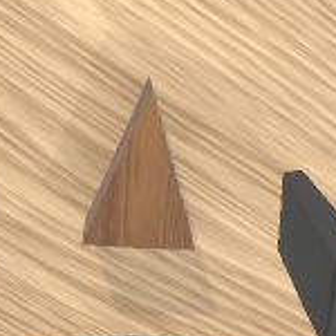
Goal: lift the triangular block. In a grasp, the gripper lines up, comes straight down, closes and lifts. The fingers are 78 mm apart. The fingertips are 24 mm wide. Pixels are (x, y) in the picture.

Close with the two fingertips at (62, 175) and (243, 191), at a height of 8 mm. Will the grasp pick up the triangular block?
Yes.
